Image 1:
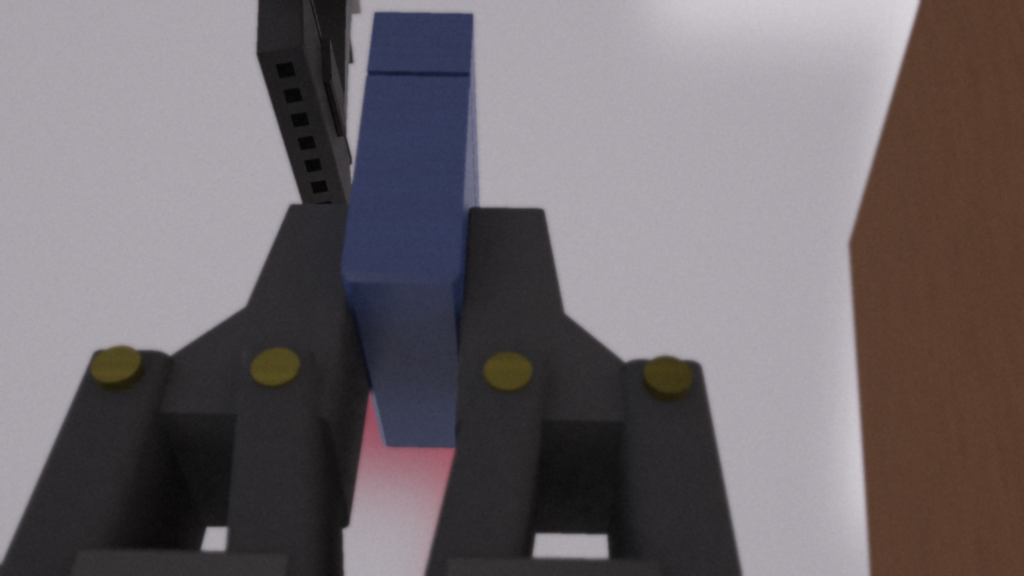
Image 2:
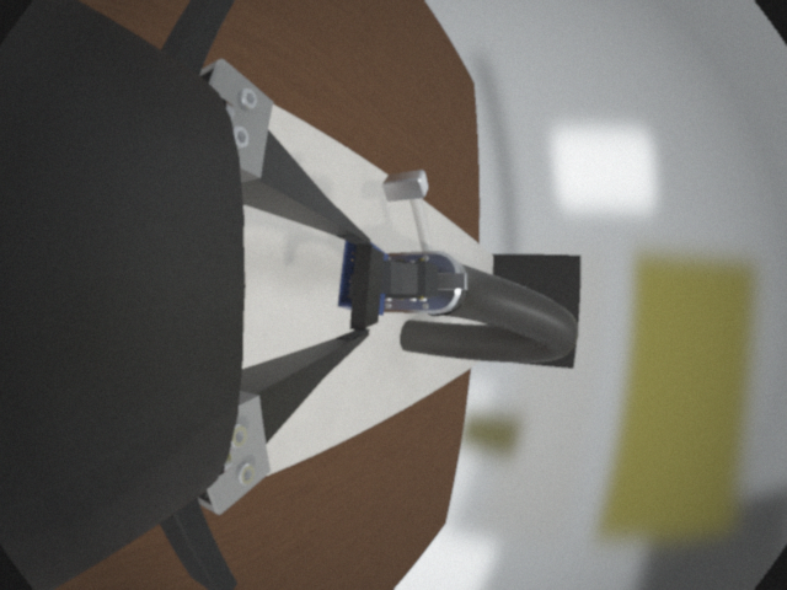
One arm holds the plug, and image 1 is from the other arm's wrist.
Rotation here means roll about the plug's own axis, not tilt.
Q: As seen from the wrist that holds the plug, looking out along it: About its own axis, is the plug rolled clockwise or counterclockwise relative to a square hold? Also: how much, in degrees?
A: 4.5° clockwise
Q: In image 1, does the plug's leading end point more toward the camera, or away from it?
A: Toward
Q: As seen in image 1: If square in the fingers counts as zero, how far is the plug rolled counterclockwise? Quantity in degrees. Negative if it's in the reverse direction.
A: 4.5
